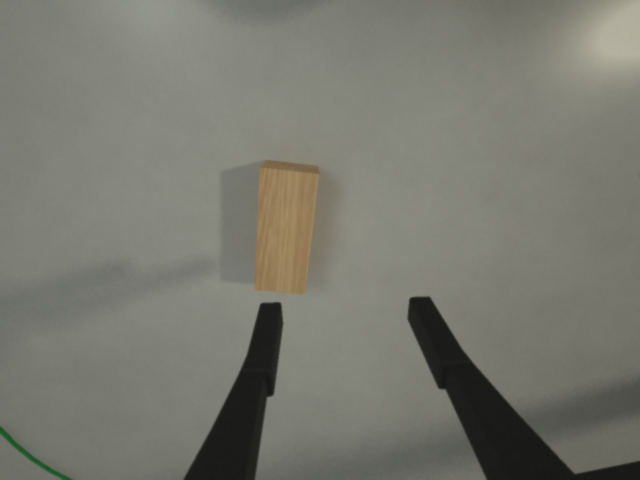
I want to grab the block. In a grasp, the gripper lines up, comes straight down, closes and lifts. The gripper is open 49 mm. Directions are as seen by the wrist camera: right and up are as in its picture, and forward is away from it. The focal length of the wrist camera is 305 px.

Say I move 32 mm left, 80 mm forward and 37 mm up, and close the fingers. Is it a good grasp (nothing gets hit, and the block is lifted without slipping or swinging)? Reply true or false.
true

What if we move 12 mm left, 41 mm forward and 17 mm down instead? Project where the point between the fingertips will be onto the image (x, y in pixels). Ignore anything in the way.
(316, 324)

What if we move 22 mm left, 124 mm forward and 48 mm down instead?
(304, 334)

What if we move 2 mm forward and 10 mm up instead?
(345, 284)

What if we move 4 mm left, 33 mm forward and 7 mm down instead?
(331, 308)

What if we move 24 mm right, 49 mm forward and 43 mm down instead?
(381, 369)

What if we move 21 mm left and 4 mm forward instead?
(292, 308)

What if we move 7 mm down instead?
(345, 328)

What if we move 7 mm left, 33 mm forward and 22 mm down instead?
(324, 340)
